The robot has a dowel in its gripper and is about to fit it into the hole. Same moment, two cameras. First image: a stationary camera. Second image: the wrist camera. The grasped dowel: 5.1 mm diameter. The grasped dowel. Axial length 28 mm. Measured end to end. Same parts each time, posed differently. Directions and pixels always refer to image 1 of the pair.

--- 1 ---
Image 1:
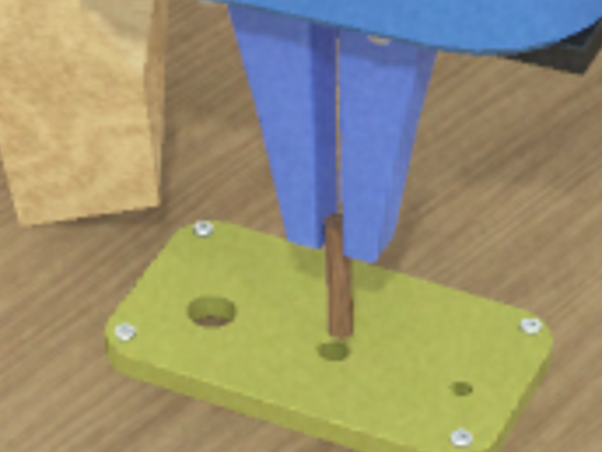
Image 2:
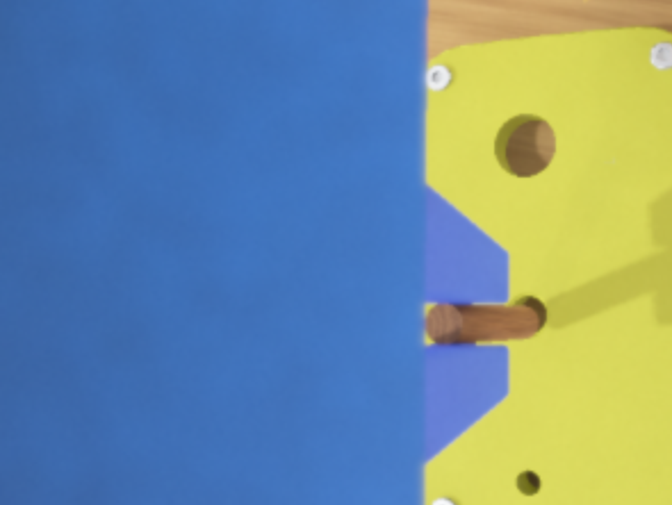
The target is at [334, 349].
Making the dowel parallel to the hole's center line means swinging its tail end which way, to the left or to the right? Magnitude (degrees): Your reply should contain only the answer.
right, 2 deg
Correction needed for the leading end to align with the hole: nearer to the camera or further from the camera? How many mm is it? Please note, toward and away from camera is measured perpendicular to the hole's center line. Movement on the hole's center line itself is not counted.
nearer, 0.4 mm
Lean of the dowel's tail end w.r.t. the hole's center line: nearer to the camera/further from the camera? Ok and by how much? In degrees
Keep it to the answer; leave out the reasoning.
nearer, 1 deg
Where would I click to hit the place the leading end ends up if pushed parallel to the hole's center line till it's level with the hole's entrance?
[340, 348]
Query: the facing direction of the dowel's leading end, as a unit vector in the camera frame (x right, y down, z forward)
[0.13, 0.83, 0.55]

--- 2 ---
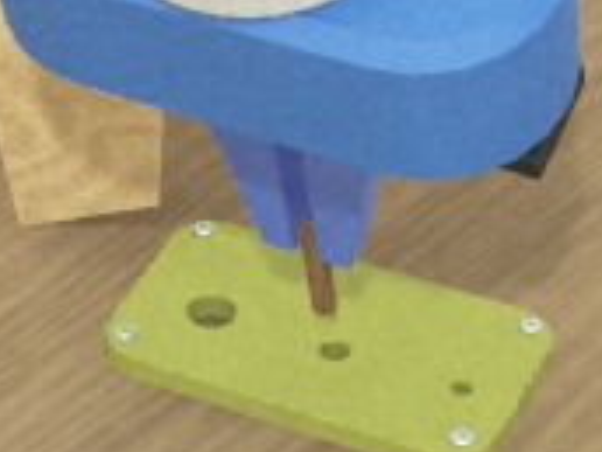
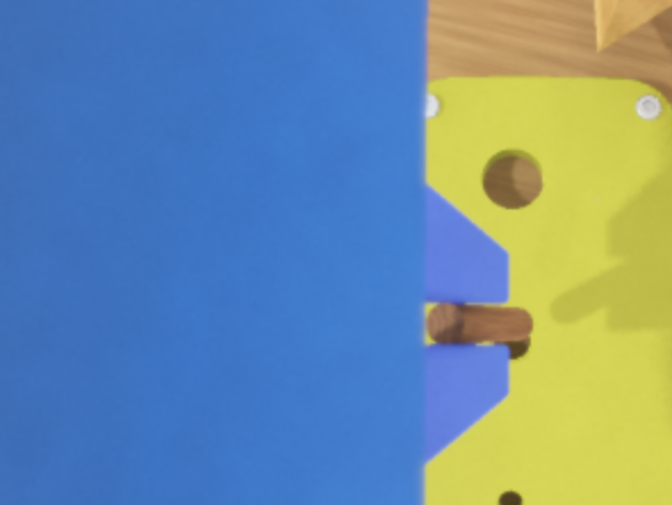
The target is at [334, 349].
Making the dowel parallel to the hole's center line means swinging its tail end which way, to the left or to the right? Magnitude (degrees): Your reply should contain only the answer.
right, 6 deg
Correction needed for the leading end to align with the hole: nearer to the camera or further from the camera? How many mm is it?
nearer, 1.7 mm
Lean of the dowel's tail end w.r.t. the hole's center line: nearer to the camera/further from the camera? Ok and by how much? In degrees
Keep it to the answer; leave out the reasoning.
nearer, 17 deg
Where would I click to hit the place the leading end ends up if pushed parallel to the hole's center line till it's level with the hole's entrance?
[324, 343]
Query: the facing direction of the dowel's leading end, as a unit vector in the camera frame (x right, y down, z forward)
[0.23, 0.63, 0.74]

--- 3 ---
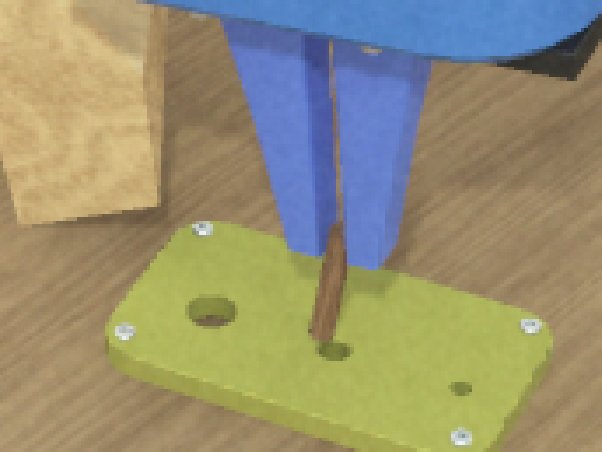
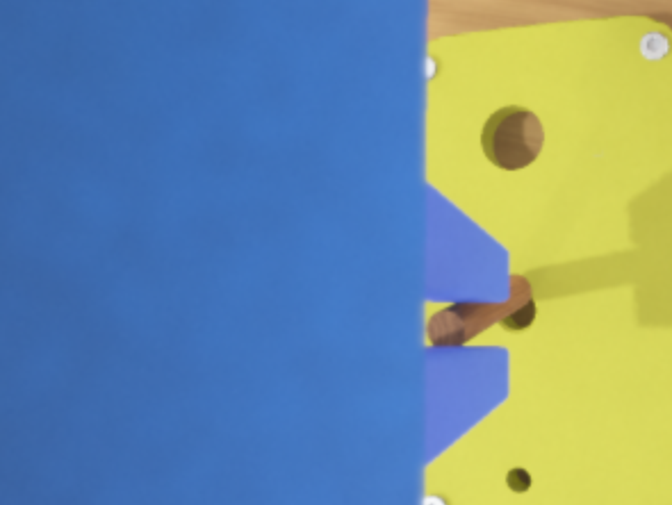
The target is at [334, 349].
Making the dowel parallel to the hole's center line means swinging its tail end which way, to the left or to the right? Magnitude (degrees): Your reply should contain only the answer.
left, 8 deg
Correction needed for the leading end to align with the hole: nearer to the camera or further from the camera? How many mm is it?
nearer, 1.9 mm
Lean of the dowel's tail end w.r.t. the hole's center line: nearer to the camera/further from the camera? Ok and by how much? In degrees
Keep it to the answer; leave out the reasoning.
nearer, 3 deg
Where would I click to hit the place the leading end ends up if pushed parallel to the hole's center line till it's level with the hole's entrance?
[320, 342]
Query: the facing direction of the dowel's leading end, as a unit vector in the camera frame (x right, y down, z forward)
[-0.04, 0.79, 0.61]

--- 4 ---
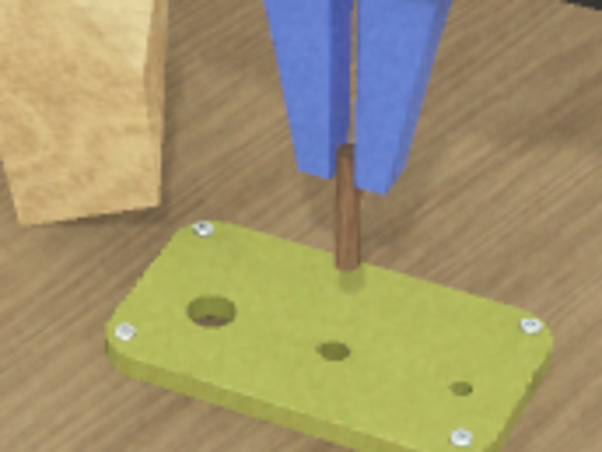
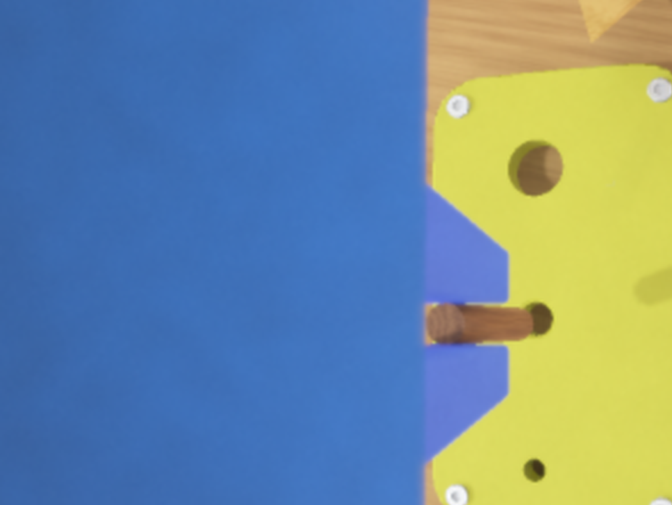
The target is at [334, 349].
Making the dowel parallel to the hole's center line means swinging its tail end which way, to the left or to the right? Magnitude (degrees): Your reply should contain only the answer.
0 deg
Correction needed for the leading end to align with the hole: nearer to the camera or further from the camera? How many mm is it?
nearer, 2.6 mm
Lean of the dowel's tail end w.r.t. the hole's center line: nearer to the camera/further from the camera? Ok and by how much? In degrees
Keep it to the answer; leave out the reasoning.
0 deg
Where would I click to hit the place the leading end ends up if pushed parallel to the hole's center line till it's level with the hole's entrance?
[344, 341]
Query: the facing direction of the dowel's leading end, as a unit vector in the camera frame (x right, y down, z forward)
[0.08, 0.84, 0.54]

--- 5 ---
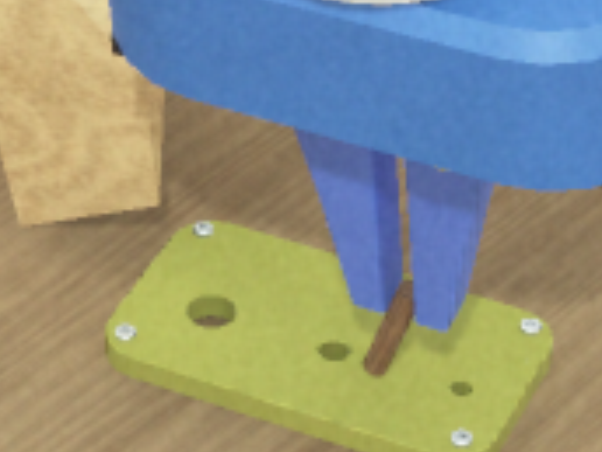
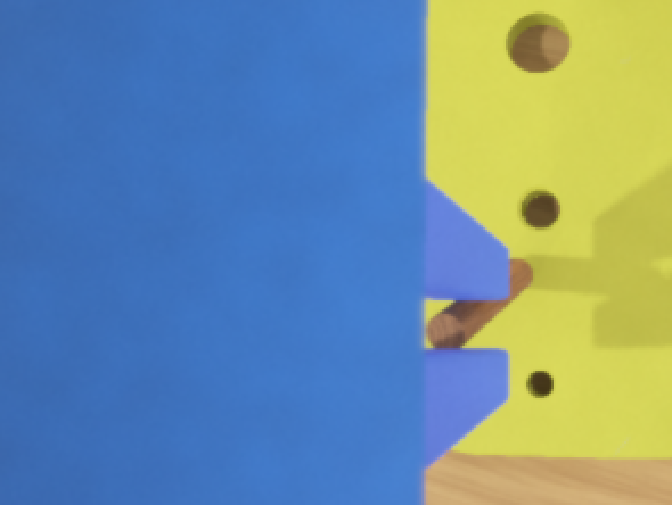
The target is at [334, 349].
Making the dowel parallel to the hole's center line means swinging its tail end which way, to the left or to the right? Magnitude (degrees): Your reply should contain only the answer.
left, 13 deg
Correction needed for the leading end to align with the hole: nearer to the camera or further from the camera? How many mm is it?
further, 6.8 mm
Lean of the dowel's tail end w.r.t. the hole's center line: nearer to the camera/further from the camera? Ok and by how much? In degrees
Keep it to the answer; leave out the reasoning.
nearer, 17 deg
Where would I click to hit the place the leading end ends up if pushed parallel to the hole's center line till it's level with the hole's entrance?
[375, 373]
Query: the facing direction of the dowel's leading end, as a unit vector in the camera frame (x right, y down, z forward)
[-0.09, 0.62, 0.78]
